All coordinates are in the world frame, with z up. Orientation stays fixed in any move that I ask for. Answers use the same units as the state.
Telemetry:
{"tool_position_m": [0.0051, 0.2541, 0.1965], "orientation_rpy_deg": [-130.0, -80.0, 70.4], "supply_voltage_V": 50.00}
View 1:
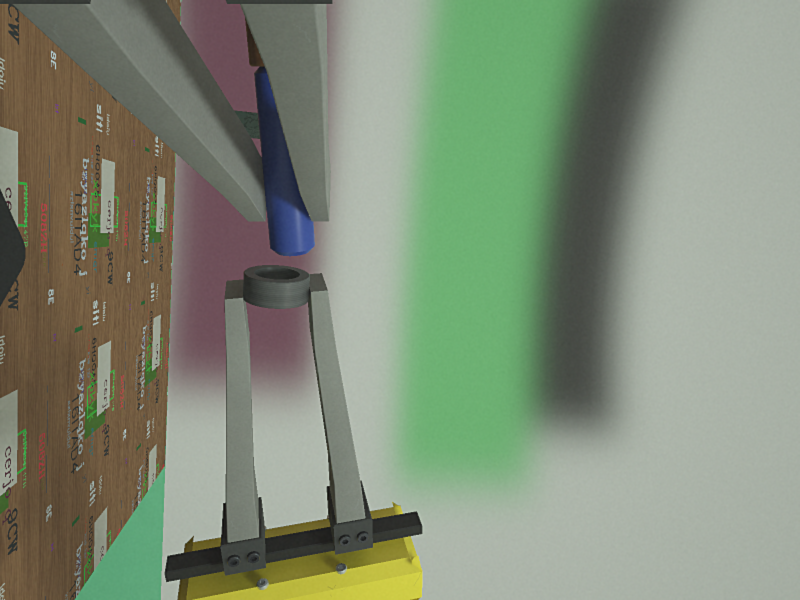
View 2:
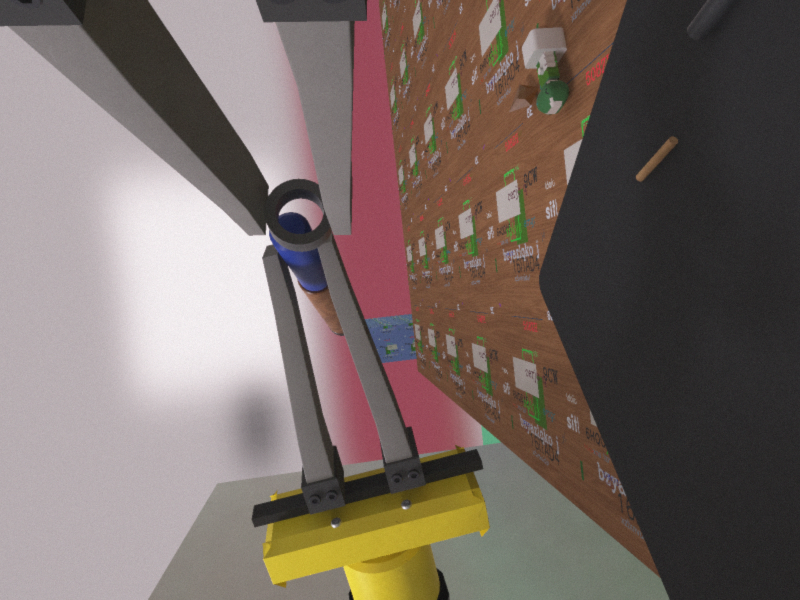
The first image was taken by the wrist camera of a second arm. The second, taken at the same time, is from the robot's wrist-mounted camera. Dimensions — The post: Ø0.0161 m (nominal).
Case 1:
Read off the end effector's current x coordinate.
0.0051
